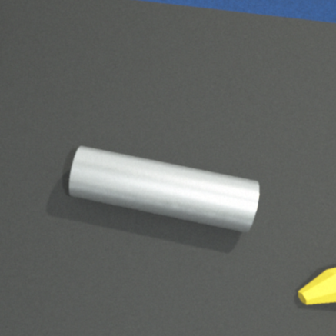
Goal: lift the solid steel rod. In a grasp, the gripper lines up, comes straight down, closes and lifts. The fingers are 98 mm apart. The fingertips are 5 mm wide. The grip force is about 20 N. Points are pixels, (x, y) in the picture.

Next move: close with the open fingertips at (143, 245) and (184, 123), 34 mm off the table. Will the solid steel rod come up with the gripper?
No.
